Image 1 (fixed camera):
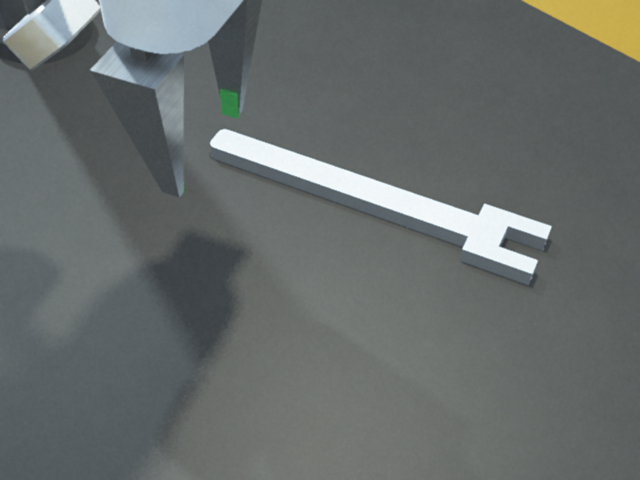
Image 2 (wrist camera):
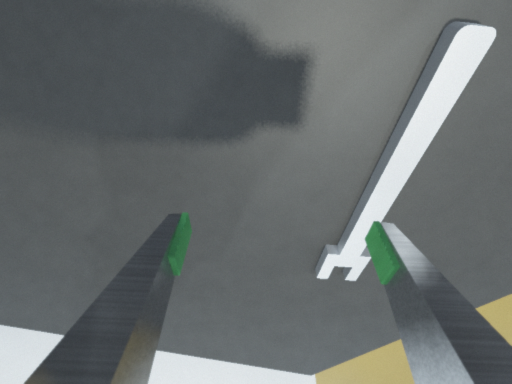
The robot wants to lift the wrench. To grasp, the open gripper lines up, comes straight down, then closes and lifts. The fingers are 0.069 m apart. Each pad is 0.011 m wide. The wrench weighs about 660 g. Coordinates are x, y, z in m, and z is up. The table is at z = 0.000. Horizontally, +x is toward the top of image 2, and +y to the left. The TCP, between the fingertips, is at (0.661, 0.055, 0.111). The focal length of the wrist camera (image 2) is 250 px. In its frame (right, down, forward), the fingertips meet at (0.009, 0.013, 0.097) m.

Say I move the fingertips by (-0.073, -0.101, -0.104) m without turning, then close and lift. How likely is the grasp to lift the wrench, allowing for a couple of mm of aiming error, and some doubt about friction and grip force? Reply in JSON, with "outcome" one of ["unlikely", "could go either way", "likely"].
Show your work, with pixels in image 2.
Open fingertips: (344, 191) and (422, 194)
Their height above the table: 0.007 m
Way in: clear.
The fingers overlap it by 0.006 m from their tips.
Width at the pads: 0.022 m
Once gripped, the pads press on it head-on.
Weight: about 660 g
Center of mass: (372, 207), 0.018 m horizontally from the middle of where it's gripped
The pads can hold that.
Answer: {"outcome": "likely"}
